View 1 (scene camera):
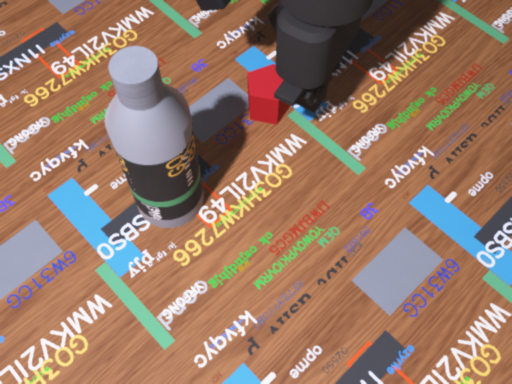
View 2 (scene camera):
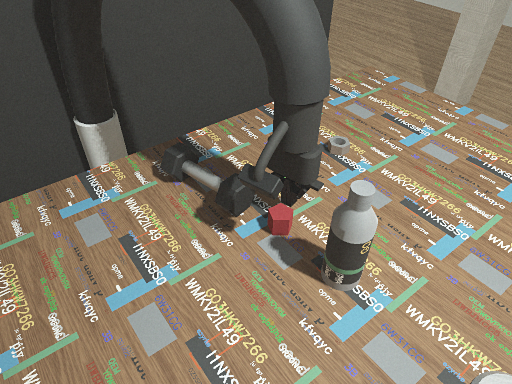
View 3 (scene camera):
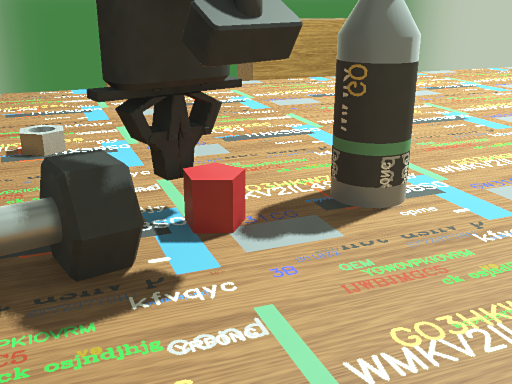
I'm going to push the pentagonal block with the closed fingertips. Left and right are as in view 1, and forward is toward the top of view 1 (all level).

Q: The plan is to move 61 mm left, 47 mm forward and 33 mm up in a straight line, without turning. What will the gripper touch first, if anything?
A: The pentagonal block
